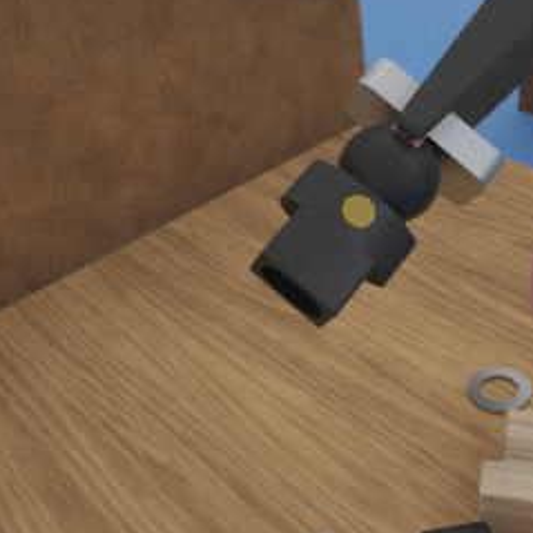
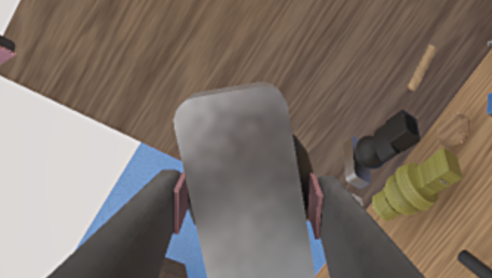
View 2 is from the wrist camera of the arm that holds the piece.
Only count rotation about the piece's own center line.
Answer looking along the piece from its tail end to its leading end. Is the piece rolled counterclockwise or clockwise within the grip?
counterclockwise
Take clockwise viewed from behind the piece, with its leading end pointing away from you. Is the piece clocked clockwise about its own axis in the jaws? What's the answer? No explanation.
no
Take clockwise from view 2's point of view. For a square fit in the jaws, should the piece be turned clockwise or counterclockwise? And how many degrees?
13 degrees clockwise
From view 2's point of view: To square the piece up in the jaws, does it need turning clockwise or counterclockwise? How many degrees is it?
13 degrees clockwise
